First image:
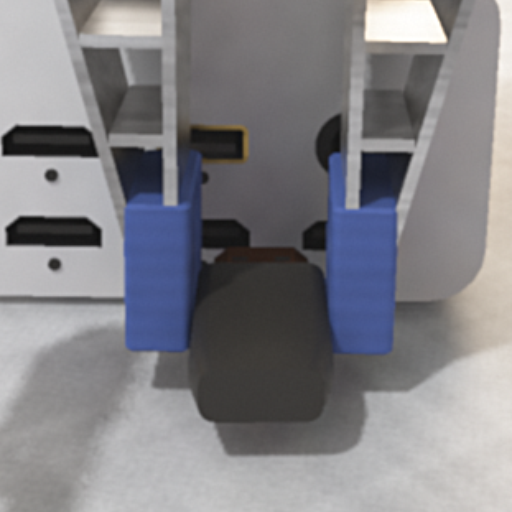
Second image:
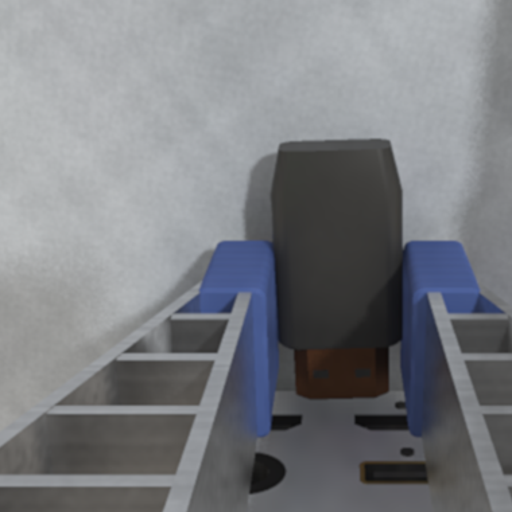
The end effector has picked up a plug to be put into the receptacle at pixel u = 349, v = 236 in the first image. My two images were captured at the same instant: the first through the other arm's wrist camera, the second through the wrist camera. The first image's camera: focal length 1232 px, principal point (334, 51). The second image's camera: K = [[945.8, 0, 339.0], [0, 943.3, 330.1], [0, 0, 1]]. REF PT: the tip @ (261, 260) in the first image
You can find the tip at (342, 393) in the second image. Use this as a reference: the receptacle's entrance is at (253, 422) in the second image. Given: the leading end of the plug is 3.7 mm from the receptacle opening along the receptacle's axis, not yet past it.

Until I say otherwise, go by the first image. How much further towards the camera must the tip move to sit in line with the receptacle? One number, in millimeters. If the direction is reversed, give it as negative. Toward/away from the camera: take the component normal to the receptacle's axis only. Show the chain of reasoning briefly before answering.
The first image: tip at (261, 260), receptacle at (349, 236)
The second image: tip at (342, 393), receptacle at (253, 422)
Let g be the gap along the axis, d the offset away from the first image's camera, and s the offset to the right in the first image
s ≈ -13.4 mm
In the first image it looks 2.3 mm out along the axis: 0.42 g + 0.91 d + 0.08 s = 2.3
In the second image it looks 3.8 mm out along the axis: 0.89 g + 0.46 d + 0.03 s = 3.8
Solving: g = 3.7 mm, d = 2.0 mm
Answer: +2.0
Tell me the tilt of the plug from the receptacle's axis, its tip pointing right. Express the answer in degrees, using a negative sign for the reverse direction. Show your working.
Tip at (261, 260)
30 mm back along its center line: (261, 364)
If it were straight, that would be at (254, 364)
The difference has a component of 7.1 px right
At about 7.95 px/mm, that's 7.1 / 7.95 = 0.9 mm
Its tail end leans asin(0.9 / 30) = 2° that way, so its tip points left
Answer: -2
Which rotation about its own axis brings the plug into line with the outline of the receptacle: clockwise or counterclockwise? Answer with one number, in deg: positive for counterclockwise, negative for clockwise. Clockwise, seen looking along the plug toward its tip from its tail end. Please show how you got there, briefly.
Across its tip, its midline runs from (214, 260) to (307, 260)
Matched to the receptacle, that would run from (214, 260) to (307, 260)
So it's rolled about 0°
Answer: 0
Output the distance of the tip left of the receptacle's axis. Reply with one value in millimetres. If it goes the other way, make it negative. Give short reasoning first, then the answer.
Tip at (261, 260), receptacle at (349, 236)
Gap along the axis ≈ 3.7 mm
Pushed straight in, it lands at (261, 249)
Its miss has a component of 88.1 px left
Scale that way ≈ 6.58 px/mm
Offset = 88.1 / 6.58 = 13.4 mm
Answer: +13.4
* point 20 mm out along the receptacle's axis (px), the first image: (355, 297)
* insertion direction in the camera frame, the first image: [-0.03, -0.28, 0.96]
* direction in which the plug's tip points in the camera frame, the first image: [-0.06, -0.28, 0.96]
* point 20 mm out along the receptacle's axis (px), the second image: (248, 296)
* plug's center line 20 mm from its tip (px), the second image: (338, 266)
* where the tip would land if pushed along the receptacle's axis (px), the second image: (342, 414)
